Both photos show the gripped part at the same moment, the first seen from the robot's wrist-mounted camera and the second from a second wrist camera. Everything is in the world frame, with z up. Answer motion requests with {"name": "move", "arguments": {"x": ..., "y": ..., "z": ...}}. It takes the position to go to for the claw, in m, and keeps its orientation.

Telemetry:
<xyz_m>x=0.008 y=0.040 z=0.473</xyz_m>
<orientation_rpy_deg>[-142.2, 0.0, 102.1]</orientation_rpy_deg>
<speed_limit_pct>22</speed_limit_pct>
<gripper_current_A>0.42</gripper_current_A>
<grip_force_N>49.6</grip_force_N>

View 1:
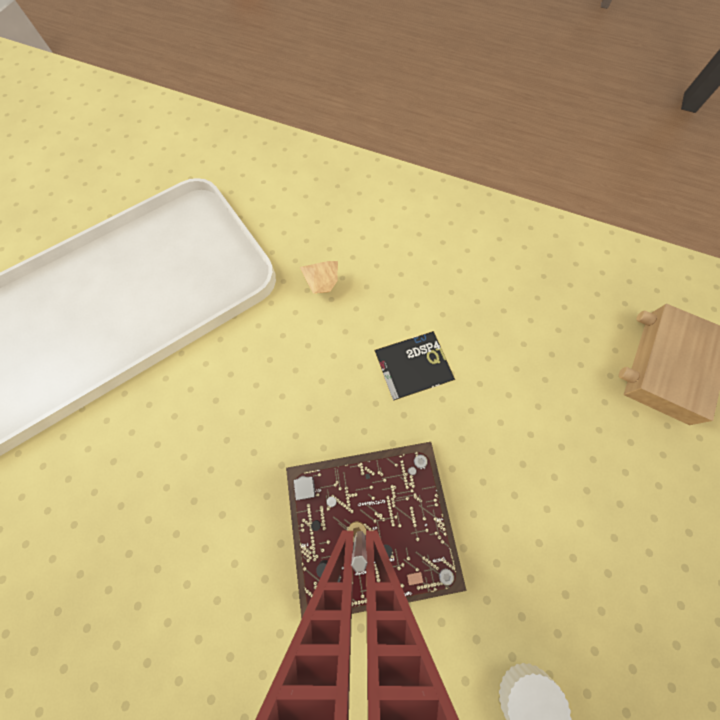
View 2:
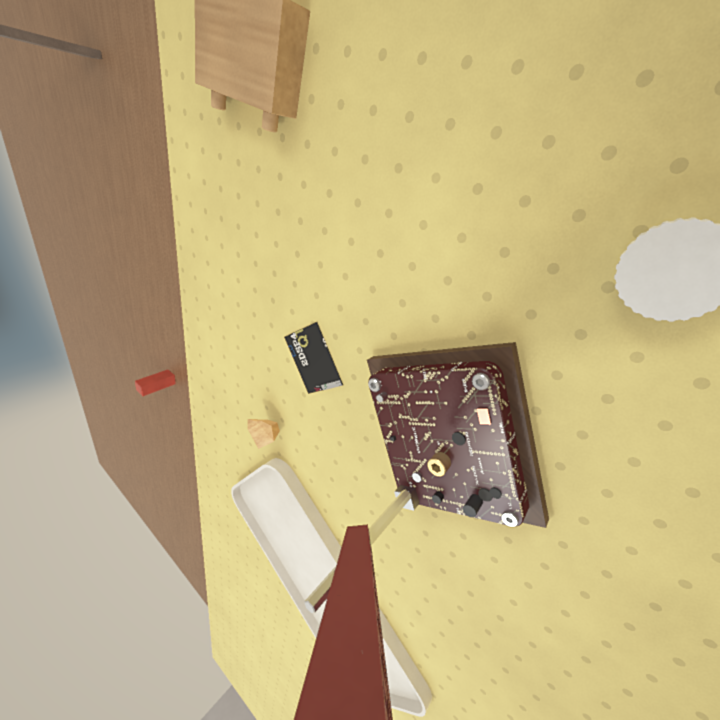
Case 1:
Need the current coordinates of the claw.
x=0.008 y=0.040 z=0.473

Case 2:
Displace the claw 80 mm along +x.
{"name": "move", "arguments": {"x": 0.088, "y": 0.040, "z": 0.473}}
